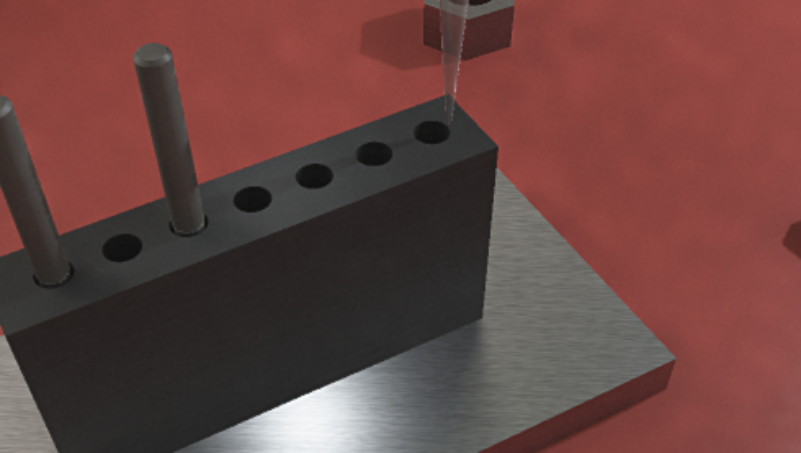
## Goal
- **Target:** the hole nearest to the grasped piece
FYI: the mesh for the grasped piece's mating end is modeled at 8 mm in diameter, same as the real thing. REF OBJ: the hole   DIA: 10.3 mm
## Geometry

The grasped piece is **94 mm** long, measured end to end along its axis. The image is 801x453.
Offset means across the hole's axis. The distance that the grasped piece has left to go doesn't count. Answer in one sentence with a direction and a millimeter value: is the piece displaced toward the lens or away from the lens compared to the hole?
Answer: It is displaced 2.0 mm away from the lens.
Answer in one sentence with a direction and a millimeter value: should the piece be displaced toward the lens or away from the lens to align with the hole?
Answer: It should be displaced 2.0 mm toward the lens.
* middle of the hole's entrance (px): [431, 132]
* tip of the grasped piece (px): [448, 122]
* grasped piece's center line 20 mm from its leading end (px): [451, 60]
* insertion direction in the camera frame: [0.03, 0.62, 0.79]
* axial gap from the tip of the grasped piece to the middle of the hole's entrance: 2.1 mm
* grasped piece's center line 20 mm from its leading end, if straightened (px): [451, 60]
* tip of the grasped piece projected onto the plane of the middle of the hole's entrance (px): [448, 128]
